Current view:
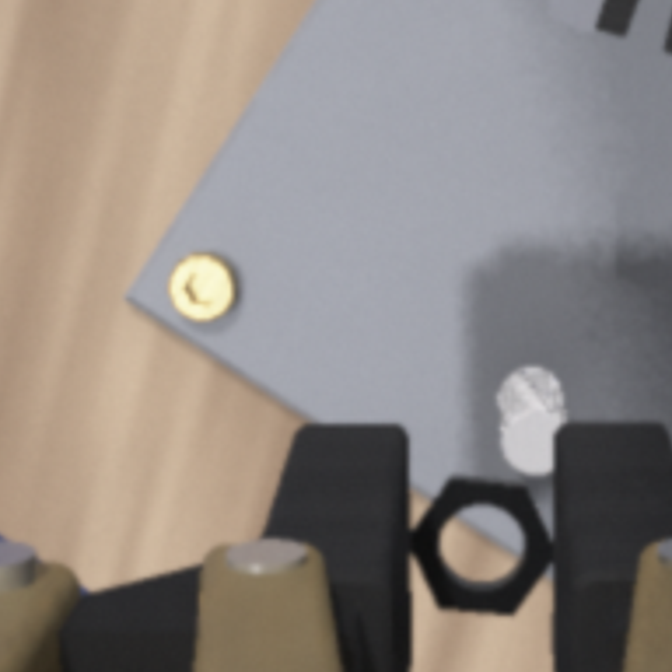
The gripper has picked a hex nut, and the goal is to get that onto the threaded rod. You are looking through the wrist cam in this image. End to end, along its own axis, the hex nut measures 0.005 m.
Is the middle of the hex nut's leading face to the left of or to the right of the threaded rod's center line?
left
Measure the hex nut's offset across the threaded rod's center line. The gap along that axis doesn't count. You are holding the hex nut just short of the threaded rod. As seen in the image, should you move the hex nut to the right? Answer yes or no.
Yes
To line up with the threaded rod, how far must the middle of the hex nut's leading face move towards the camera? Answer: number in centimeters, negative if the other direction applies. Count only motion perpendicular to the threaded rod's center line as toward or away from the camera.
0.1
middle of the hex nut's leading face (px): (481, 540)
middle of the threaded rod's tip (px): (535, 443)
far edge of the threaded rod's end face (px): (537, 475)
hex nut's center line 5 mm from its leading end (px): (482, 547)
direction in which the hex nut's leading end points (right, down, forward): [0.00, -0.11, 0.99]
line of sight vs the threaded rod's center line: 15.7°
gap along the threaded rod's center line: 2.4 cm
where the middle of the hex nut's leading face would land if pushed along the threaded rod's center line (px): (480, 453)
